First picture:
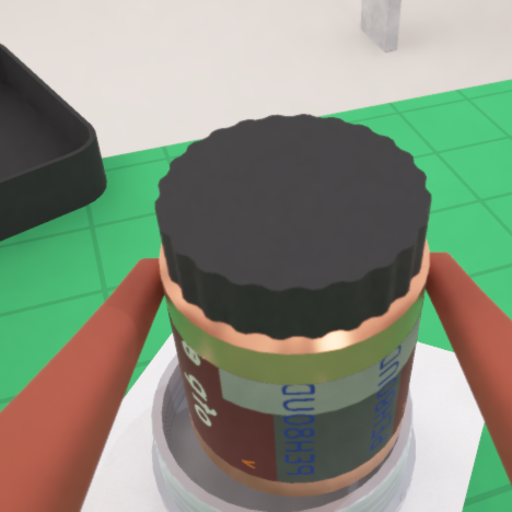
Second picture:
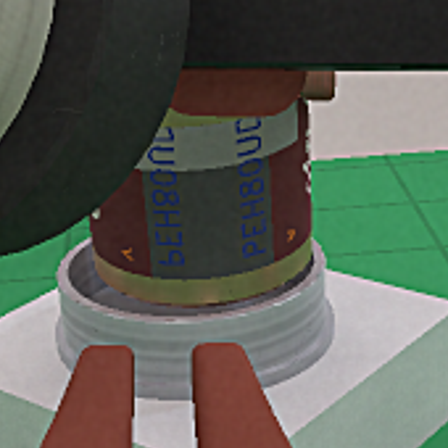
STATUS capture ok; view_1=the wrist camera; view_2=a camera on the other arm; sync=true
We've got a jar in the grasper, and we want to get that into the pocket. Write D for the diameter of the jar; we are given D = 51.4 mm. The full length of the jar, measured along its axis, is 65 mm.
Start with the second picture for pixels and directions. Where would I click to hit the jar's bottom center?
[203, 259]
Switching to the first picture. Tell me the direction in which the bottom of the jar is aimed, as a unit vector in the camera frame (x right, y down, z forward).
[0.02, 0.73, 0.68]
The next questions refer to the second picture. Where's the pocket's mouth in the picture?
[190, 261]
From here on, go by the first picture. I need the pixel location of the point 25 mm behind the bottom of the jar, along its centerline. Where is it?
[295, 333]
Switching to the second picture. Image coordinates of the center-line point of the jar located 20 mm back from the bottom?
[197, 180]
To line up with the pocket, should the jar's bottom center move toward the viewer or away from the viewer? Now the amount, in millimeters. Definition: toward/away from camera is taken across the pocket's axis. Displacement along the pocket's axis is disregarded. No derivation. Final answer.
Away, 2.3 mm
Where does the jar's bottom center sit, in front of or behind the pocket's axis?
In front
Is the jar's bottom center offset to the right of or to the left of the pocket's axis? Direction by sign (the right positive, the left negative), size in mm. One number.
3.2
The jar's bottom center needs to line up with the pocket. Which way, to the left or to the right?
Left
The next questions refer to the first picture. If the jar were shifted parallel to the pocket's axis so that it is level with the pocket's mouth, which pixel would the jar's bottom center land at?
[297, 403]
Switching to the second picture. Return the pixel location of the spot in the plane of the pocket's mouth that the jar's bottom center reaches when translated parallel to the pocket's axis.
[203, 264]
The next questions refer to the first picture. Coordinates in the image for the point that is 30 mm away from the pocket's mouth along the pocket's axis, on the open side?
[278, 314]
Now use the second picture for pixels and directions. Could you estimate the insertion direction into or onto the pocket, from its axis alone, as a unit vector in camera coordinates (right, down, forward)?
[0.07, 0.90, 0.43]
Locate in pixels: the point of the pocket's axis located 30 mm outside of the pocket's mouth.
[182, 141]
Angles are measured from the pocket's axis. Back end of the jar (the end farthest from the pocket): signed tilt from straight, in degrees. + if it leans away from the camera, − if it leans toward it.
-3.0°
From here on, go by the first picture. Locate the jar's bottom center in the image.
[297, 399]
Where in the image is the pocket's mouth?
[282, 399]
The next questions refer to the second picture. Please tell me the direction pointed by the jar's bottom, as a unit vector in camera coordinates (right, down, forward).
[0.09, 0.87, 0.48]
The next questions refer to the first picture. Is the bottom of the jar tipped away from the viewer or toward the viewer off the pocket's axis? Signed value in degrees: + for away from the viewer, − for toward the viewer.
3.1
